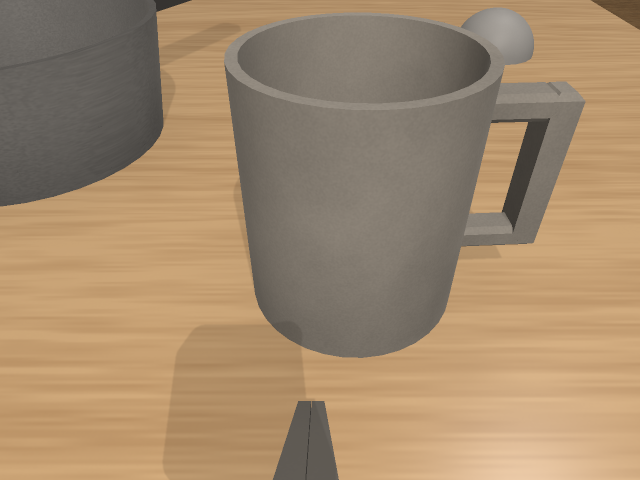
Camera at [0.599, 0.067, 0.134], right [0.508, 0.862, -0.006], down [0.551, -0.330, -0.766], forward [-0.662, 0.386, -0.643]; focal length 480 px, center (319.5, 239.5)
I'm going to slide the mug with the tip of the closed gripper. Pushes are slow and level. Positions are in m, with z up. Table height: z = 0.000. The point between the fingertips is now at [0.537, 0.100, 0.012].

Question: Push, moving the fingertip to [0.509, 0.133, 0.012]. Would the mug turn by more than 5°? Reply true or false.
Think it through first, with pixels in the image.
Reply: The push goes from [311, 416] to [351, 305].
In the image, it goes mostly up.
The center of mass is at [372, 199]. Projected to the push's height, it's at [368, 255].
The push's line passes through the center of mass.
Pushing up, through the center of mass, slides it with almost no turn.
Answer: false

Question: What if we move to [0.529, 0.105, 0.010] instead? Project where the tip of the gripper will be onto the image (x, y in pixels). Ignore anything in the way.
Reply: [311, 386]

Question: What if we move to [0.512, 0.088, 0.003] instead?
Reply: [238, 385]

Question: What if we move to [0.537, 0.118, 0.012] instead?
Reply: [364, 387]
